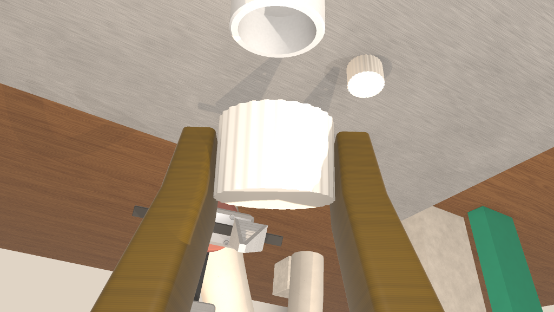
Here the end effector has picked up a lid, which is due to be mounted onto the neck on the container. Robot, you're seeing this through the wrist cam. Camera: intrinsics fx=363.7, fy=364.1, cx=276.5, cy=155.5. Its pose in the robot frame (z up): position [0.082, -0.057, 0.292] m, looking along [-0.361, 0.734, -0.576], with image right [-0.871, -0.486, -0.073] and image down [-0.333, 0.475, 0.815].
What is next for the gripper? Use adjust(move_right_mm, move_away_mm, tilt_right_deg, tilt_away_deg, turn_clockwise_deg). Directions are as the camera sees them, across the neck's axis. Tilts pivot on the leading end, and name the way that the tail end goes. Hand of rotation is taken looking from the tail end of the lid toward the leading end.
adjust(-0.6, -8.6, 0, 0, 0)
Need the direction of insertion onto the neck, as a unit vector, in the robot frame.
[0.19, -0.26, -0.95]
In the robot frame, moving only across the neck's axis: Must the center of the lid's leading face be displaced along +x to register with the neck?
yes
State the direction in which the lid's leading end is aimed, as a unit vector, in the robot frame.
[0.19, -0.26, -0.95]
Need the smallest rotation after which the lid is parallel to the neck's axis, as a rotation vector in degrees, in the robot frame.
[0, 0, 0]
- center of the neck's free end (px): [277, 32]
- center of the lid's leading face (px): [276, 124]
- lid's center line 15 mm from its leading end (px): [274, 175]
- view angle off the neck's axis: 55°
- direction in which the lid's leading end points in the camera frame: [0.03, -0.96, 0.29]
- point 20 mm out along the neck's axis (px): [274, 98]
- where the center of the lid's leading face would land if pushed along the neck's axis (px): [278, 50]
